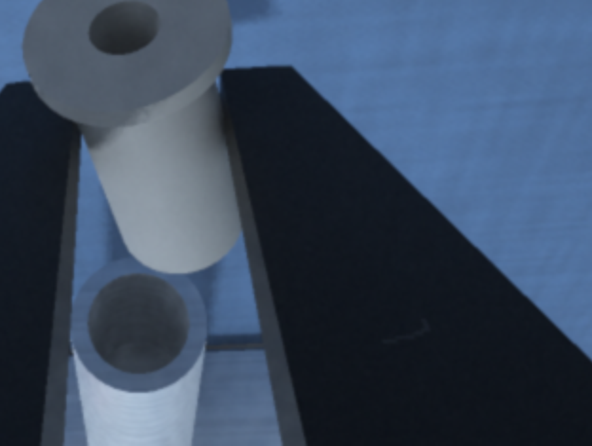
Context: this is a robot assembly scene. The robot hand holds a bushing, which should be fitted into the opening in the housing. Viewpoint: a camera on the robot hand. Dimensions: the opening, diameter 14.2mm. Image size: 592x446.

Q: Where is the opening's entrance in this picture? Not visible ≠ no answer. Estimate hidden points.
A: [138, 321]
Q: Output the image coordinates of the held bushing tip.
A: [181, 216]
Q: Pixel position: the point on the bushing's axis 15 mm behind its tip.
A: [155, 131]
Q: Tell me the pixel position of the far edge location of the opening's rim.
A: [140, 273]
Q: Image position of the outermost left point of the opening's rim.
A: [87, 319]
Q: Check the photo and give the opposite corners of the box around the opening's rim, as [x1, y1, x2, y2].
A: [88, 273, 189, 373]
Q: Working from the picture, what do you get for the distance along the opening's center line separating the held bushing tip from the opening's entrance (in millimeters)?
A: 38.6
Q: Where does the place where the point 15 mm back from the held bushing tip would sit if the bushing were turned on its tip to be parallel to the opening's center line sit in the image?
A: [186, 142]
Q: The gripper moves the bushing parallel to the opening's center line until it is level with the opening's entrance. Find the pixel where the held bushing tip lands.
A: [172, 346]
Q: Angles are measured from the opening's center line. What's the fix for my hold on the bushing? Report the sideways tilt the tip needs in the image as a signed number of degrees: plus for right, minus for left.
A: -11.2°
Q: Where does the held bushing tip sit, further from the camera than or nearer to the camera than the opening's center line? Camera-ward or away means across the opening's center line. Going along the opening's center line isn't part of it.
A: Nearer
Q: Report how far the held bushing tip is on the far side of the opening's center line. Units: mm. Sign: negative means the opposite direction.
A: -3.2
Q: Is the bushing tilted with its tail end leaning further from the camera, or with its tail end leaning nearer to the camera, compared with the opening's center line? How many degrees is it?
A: 5.0° further
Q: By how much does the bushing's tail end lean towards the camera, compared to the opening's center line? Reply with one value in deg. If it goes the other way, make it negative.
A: -5.0
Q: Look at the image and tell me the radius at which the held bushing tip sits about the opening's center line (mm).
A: 5.8
